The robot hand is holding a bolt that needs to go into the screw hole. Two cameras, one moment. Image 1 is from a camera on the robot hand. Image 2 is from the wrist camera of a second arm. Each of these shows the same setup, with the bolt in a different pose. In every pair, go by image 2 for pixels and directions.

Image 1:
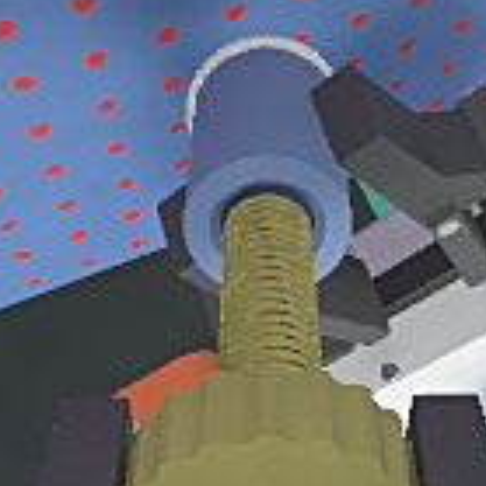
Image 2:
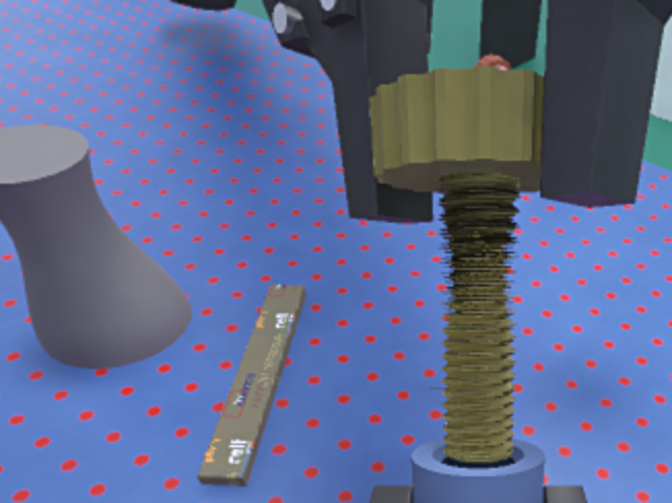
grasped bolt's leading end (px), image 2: (478, 452)

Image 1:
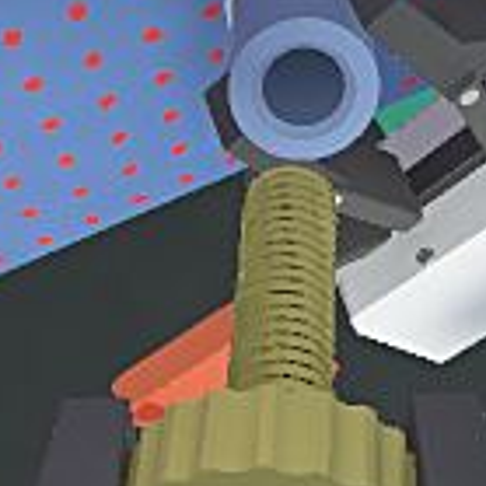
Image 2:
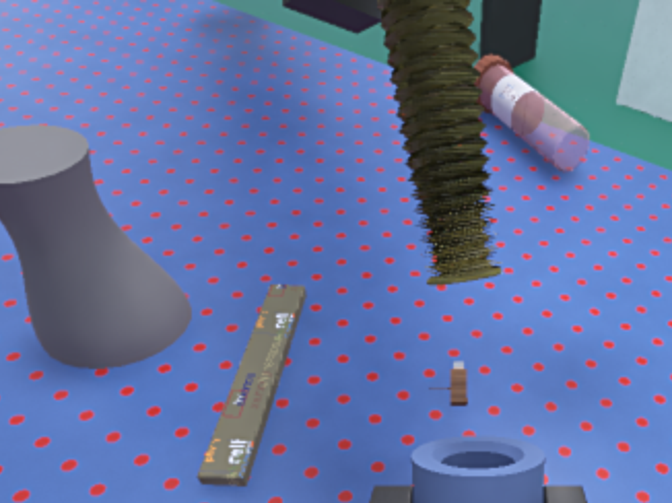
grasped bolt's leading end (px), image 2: (464, 279)
